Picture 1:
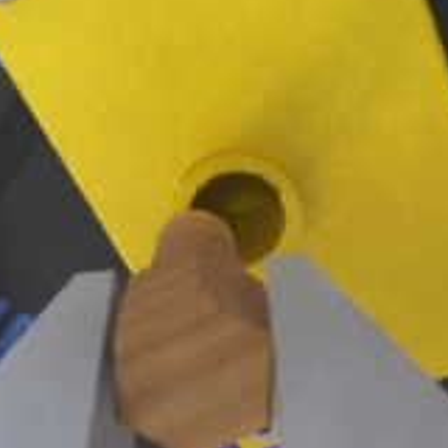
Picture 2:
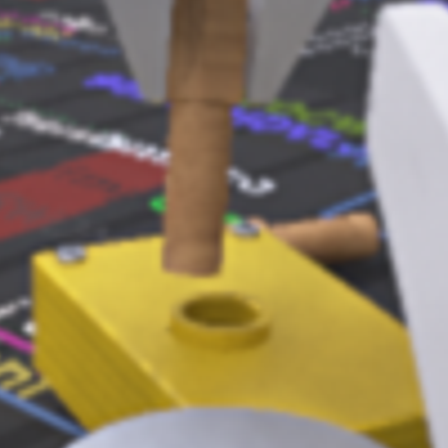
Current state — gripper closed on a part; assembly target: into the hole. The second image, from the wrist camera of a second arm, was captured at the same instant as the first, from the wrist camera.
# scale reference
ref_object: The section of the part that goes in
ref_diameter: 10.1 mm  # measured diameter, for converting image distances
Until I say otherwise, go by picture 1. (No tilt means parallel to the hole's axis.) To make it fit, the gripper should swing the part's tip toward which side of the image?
Right

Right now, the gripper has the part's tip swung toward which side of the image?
Left

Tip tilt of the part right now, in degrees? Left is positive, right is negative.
+2°

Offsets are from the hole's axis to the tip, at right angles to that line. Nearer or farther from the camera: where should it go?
nearer

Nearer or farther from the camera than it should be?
farther

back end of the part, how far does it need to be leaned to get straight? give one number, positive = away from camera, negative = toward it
+12°

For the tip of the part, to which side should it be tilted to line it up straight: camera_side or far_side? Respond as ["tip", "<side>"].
["tip", "camera_side"]

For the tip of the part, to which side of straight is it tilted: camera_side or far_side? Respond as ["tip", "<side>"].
["tip", "far_side"]

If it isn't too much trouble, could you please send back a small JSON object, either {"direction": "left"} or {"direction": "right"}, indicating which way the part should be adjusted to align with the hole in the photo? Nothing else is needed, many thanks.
{"direction": "right"}

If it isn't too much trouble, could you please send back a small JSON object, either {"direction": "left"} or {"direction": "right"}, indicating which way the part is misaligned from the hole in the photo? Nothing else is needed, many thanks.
{"direction": "left"}

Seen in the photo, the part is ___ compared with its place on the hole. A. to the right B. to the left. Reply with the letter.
B
